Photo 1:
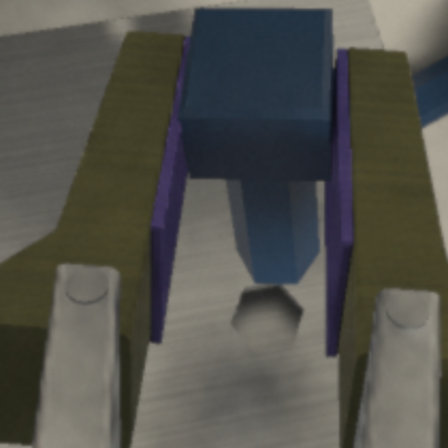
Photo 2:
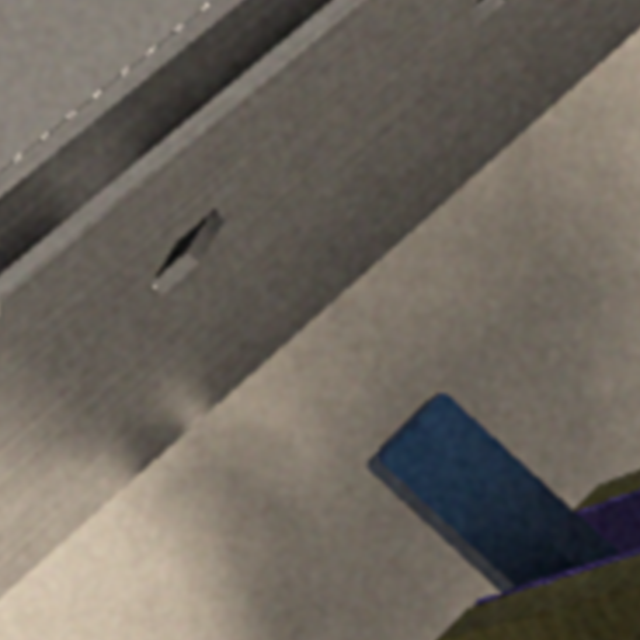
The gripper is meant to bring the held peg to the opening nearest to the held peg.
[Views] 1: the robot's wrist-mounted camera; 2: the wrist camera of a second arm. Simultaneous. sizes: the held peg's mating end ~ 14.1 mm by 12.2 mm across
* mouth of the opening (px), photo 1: (267, 316)
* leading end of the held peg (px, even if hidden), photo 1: (278, 252)
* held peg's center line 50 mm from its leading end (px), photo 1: (258, 58)
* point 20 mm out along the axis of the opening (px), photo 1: (271, 281)
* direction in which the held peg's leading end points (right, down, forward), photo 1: [0.06, 0.72, 0.69]
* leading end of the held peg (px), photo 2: (402, 427)
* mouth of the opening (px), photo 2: (188, 252)
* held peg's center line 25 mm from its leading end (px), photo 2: (546, 560)
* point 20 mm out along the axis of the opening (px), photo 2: (298, 345)
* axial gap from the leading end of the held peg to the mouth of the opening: 37.8 mm
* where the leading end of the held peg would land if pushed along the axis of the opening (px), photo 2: (189, 248)
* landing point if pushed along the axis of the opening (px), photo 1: (269, 322)

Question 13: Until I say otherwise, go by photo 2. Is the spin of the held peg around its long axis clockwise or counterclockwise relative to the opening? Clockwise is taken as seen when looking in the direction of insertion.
clockwise

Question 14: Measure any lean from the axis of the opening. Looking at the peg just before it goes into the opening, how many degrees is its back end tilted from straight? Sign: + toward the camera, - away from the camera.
-11°

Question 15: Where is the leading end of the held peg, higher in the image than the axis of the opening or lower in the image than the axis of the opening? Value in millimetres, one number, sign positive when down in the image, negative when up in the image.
-0.6

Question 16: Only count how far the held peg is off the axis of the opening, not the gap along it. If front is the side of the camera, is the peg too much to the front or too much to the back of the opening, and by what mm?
Too much to the front, 1.1 mm.

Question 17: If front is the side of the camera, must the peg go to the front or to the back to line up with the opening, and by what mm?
To the back, 1.1 mm.

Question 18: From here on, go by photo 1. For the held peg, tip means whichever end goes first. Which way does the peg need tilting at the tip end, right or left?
Left
